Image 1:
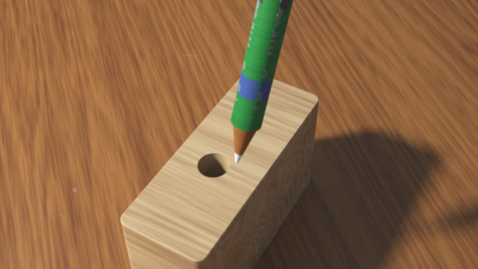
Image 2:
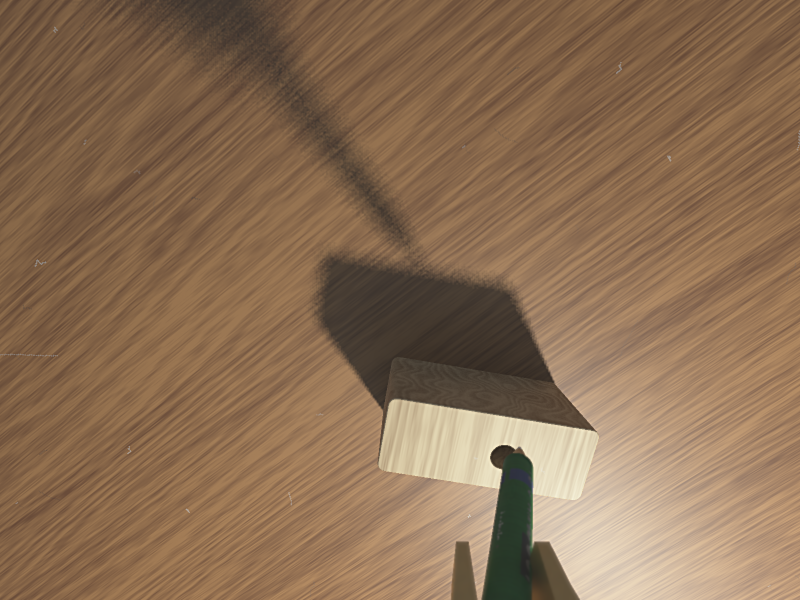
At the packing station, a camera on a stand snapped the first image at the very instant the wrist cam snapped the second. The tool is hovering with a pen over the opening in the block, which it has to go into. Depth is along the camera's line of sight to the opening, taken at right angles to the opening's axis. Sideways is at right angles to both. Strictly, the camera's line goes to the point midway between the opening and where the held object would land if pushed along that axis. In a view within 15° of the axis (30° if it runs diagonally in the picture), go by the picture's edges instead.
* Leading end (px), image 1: (236, 162)
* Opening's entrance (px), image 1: (213, 165)
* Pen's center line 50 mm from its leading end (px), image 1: (272, 11)
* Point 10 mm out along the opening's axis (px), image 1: (212, 144)
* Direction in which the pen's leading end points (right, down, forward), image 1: [-0.19, 0.83, 0.52]
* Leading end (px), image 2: (519, 447)
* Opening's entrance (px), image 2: (503, 457)
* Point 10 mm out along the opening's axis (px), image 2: (510, 473)
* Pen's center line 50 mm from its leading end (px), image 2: (512, 537)
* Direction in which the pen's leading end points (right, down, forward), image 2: [0.30, -0.11, 0.95]
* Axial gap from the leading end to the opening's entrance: 8.6 mm
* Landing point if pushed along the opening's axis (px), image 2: (513, 434)
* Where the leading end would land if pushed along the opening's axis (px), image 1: (237, 179)
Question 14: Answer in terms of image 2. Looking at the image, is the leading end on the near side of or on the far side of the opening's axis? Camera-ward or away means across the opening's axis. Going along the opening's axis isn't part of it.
Near side
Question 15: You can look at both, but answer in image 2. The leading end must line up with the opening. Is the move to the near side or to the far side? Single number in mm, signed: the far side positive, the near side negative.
+7.2
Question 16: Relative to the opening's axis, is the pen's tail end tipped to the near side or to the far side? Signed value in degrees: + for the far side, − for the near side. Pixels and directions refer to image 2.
-13
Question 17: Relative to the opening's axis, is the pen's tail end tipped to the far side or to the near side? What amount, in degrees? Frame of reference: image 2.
Near side, 13 degrees
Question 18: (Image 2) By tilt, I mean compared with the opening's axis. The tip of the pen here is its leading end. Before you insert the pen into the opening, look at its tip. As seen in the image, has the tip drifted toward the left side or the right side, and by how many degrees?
The right side, 13 degrees
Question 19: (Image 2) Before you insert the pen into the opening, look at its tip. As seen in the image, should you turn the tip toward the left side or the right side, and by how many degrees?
The left side, 13 degrees
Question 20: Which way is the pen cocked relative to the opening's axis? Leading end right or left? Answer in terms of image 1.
Left
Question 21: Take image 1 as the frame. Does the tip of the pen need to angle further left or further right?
Further right
